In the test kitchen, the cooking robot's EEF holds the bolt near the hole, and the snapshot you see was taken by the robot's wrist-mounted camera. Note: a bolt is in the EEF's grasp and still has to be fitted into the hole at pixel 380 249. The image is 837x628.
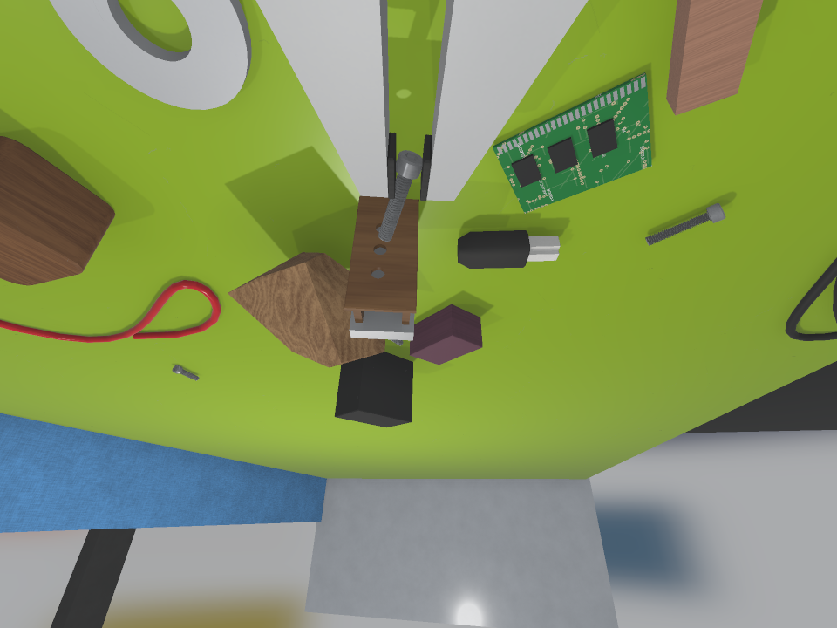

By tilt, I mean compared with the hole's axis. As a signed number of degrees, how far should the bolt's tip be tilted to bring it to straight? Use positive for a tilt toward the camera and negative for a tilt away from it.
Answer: -10°

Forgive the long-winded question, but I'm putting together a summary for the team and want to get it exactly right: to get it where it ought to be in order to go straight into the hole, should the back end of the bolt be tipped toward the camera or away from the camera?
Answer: Toward

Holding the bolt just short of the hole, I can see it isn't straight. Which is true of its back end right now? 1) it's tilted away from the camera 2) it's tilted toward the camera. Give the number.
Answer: 1

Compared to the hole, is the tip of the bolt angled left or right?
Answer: Left.

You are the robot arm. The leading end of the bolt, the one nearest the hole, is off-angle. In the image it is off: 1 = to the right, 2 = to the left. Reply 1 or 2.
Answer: 2

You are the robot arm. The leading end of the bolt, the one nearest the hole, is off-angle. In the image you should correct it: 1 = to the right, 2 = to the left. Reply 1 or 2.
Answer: 1

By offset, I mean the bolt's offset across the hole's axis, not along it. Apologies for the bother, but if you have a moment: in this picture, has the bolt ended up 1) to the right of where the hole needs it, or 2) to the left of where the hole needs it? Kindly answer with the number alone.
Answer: 1

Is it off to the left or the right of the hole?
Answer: right

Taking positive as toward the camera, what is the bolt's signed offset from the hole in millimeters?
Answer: +5.6 mm

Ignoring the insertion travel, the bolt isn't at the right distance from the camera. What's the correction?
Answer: Move it farther from the camera.

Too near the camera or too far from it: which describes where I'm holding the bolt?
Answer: Too near the camera.
